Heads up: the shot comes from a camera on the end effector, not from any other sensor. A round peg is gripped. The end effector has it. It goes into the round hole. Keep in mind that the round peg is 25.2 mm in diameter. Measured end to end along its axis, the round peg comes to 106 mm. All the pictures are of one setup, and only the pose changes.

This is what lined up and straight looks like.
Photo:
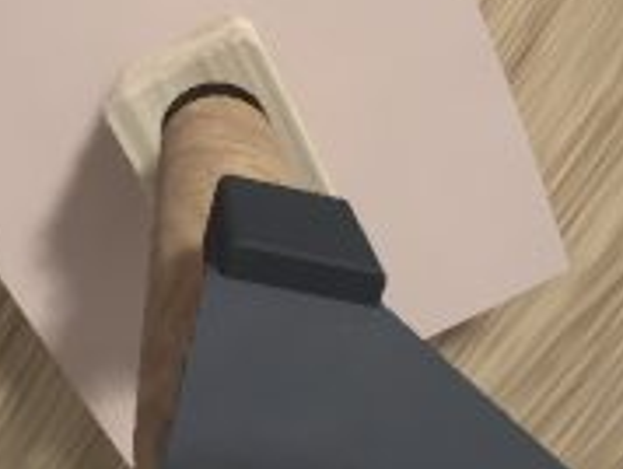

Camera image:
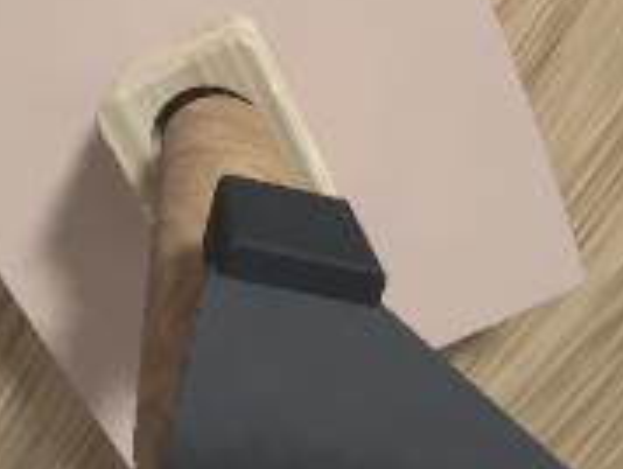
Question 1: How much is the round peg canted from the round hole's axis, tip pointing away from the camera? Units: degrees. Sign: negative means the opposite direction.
1
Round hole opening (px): x=208, y=141
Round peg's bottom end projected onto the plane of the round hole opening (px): x=218, y=143
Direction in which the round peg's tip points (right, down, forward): [-0.01, -0.41, 0.91]

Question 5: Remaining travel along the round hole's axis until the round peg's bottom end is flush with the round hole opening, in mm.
Can't tell exactly at this size: about 0 to 10 mm. A closer look would help.

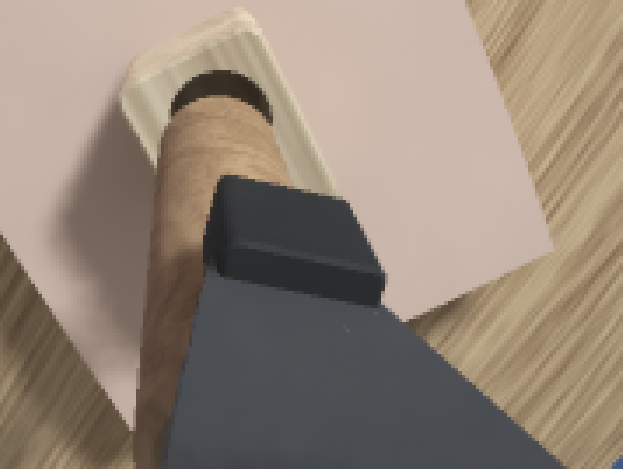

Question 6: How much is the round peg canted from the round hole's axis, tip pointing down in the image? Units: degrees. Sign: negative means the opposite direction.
0
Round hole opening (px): x=220, y=120
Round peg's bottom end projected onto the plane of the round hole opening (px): x=213, y=118
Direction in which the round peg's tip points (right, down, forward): [-0.01, -0.41, 0.91]

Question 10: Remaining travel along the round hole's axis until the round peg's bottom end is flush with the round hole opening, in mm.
Can't tell exactly from nearly end-on: about 12 to 34 mm. A side view would settle it.

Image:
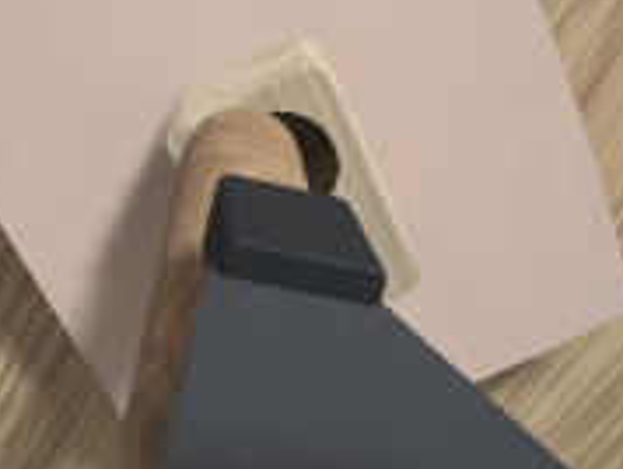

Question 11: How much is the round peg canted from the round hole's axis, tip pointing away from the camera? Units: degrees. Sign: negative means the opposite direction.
1
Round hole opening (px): x=280, y=168
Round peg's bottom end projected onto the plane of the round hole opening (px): x=241, y=161
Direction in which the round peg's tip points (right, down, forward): [0.05, -0.38, 0.92]

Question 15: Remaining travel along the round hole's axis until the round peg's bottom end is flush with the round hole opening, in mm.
Can't tell exactly at this size: about 0 to 5 mm. A closer look would help.

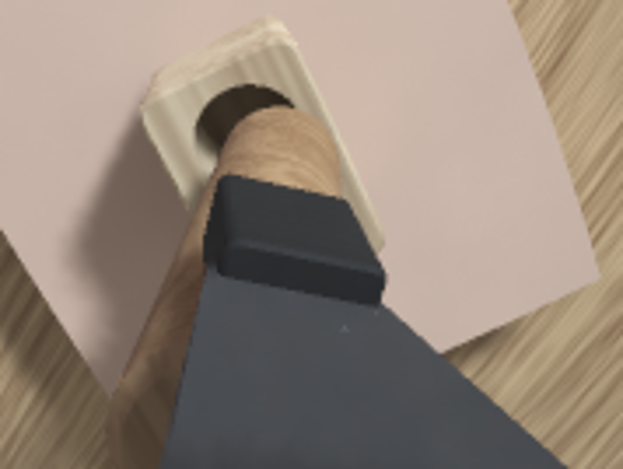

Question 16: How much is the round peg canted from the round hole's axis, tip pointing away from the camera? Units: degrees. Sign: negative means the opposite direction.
2
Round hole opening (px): x=249, y=139
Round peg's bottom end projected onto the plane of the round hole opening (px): x=277, y=146
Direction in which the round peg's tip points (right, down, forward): [0.15, -0.38, 0.91]

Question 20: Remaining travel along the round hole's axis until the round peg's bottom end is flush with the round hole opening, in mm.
Can't tell exactly at this size: about 0 to 17 mm. A closer look would help.

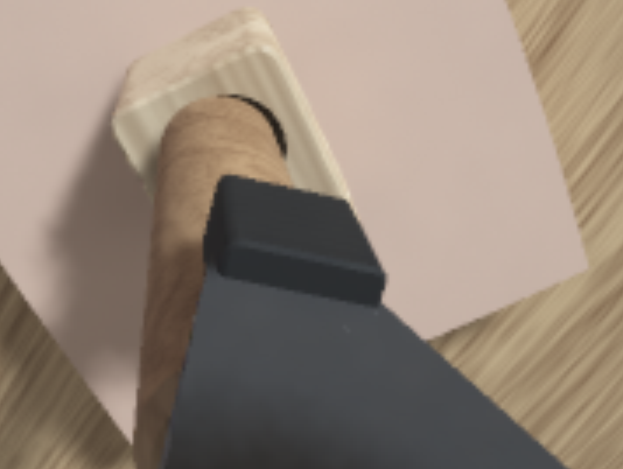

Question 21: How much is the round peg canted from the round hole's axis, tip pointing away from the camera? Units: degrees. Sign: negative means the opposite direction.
5
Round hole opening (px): x=228, y=150
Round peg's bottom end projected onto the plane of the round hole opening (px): x=217, y=147
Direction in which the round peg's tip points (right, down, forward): [-0.01, -0.41, 0.91]
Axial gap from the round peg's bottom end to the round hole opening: 1.9 mm

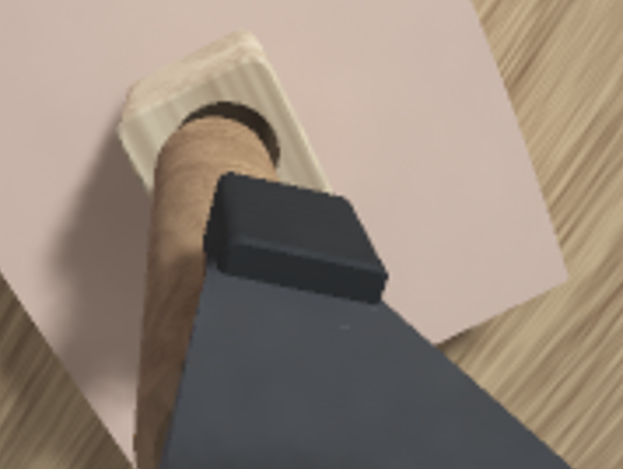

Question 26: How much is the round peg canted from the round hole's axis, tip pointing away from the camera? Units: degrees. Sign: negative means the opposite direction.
3
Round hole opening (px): x=225, y=154
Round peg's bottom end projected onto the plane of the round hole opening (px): x=210, y=152
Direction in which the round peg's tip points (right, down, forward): [-0.02, -0.36, 0.93]

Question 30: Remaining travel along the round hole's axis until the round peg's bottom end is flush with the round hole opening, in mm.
Can't tell exactly at this size: about 0 to 20 mm. A closer look would help.

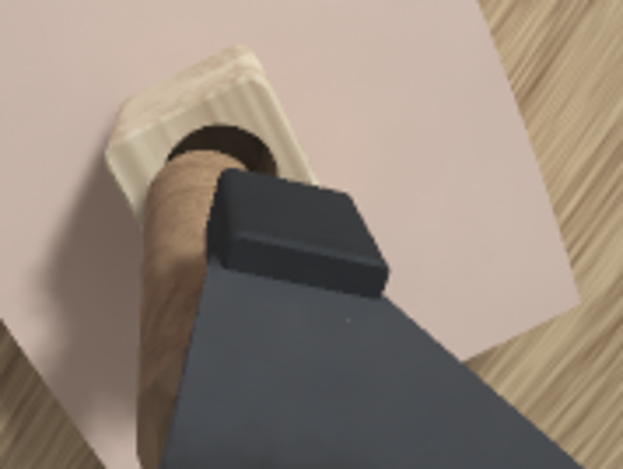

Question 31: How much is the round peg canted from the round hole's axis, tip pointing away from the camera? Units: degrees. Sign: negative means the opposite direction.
7
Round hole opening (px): x=220, y=180
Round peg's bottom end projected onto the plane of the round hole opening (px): x=202, y=203
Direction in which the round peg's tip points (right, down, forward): [-0.04, -0.29, 0.96]
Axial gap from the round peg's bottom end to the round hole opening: 1.6 mm
